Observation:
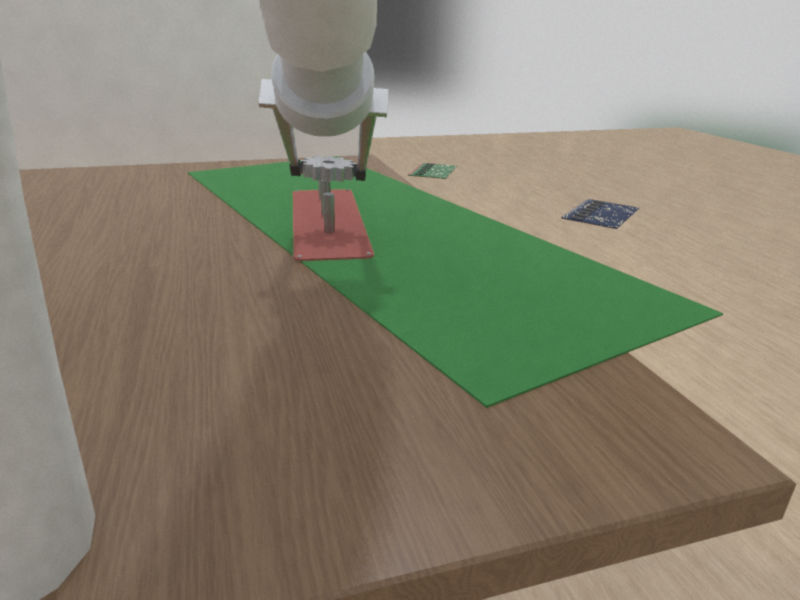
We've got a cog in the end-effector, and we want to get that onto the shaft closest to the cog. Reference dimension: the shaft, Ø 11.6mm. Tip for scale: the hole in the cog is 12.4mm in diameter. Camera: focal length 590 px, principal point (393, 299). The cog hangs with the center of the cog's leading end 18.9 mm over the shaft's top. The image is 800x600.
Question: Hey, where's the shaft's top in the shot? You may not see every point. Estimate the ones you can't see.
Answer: (328, 193)

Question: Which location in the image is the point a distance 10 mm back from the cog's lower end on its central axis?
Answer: (328, 165)

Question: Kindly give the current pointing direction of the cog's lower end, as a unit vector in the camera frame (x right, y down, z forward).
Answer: [-0.08, 0.90, 0.43]

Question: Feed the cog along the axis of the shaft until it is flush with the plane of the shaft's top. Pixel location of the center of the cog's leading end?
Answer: (328, 193)
